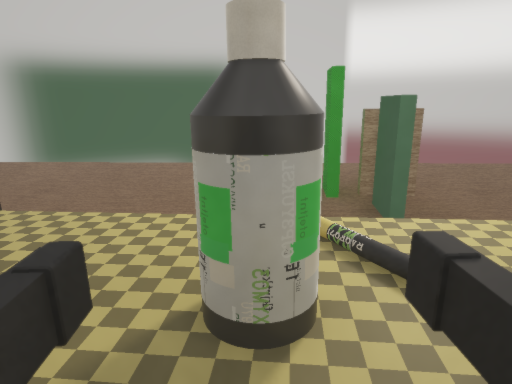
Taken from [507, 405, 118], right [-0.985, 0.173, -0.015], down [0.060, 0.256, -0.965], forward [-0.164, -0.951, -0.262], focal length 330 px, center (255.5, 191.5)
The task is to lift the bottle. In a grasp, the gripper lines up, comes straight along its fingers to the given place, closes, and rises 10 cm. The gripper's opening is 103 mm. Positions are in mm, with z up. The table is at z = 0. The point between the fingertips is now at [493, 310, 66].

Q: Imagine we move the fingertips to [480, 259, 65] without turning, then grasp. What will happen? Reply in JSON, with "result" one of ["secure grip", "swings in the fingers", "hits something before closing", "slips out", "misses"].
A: {"result": "slips out"}

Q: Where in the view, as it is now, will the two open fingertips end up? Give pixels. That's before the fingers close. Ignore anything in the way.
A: [151, 220] and [367, 214]

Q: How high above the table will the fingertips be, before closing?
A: 65 mm
